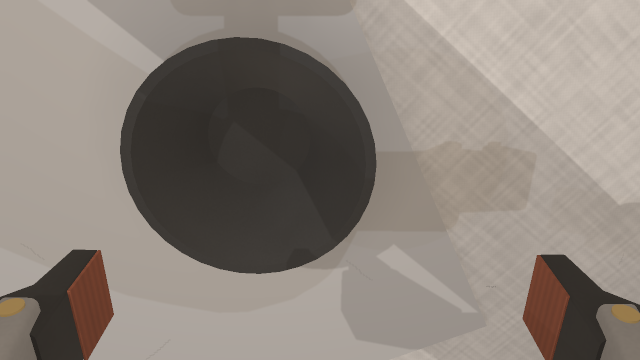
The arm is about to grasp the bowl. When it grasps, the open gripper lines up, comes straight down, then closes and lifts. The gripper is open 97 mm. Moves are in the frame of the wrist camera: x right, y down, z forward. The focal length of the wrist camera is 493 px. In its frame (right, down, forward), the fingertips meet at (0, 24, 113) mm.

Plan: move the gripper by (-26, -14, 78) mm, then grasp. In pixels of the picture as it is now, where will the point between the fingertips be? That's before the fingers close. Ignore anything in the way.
(253, 205)

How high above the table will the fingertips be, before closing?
15 mm

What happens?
It's held firmly, and lifts cleanly.
